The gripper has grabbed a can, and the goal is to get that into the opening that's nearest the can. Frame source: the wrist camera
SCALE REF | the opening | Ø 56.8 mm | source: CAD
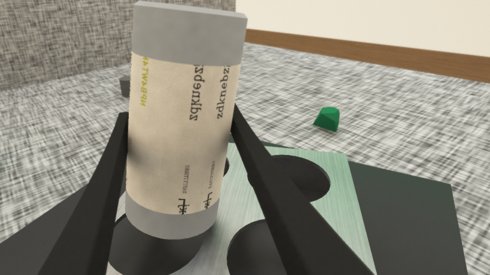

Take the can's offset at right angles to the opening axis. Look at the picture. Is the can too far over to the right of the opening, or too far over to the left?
right

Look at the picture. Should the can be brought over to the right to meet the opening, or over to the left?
left

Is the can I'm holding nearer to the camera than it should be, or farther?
It's farther than it should be.

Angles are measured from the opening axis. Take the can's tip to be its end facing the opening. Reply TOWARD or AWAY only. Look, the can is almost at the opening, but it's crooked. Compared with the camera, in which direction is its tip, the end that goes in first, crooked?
TOWARD

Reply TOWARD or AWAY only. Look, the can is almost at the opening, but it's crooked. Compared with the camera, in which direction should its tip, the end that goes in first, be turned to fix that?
AWAY

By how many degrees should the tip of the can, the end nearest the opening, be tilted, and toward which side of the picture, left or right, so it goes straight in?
11° to the right
